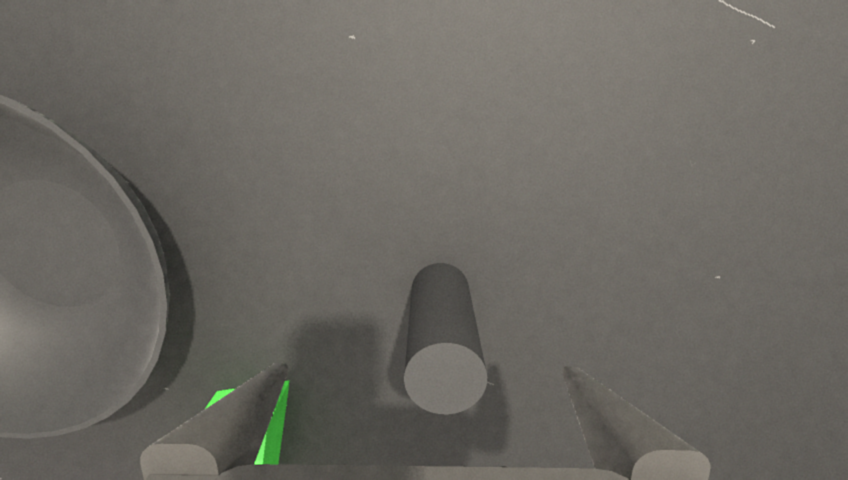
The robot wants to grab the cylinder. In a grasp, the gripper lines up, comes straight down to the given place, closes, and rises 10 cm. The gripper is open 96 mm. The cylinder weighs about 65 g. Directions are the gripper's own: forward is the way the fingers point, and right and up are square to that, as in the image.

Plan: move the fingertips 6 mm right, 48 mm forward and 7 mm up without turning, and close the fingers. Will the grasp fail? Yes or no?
Yes

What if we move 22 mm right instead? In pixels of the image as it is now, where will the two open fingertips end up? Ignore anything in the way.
(350, 369) and (624, 372)

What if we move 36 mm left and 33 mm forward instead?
(225, 323) and (454, 325)

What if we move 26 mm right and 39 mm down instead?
(365, 458) and (621, 461)

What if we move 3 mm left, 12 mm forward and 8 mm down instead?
(291, 367) and (543, 370)

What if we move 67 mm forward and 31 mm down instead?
(331, 345) and (520, 347)

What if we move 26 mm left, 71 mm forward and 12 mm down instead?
(280, 308) and (470, 310)

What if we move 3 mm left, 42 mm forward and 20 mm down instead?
(310, 353) and (524, 355)

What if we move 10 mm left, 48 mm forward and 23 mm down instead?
(300, 352) and (506, 354)
